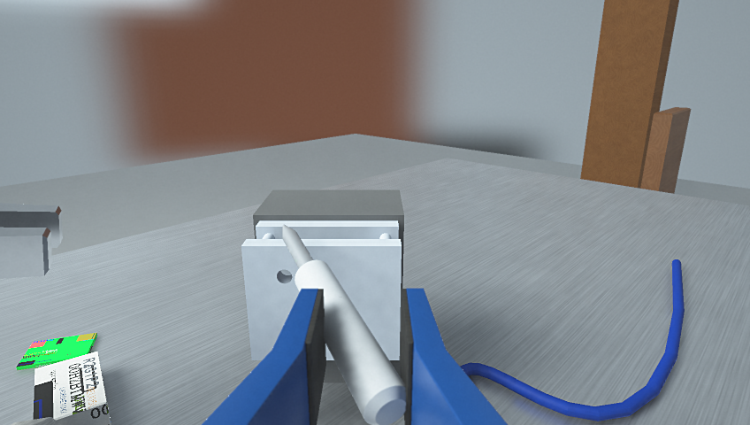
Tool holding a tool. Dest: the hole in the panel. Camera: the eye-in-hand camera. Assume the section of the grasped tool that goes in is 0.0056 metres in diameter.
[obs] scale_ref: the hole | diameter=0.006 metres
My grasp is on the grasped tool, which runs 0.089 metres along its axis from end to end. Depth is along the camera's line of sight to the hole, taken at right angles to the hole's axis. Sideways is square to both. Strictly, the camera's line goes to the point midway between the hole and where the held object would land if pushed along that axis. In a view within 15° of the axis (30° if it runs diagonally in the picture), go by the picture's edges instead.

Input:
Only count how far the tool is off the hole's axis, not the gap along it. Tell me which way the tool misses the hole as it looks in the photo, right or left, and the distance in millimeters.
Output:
Left, 8.6 millimeters
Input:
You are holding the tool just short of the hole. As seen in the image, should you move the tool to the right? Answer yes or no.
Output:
Yes
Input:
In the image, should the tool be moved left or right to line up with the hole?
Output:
Right
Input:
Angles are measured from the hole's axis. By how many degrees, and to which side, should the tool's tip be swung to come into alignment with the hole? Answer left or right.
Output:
27 degrees, right
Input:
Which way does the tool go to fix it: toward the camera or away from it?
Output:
Away from the camera, 19.3 mm.
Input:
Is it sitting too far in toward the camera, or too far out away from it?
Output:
Too far in toward the camera
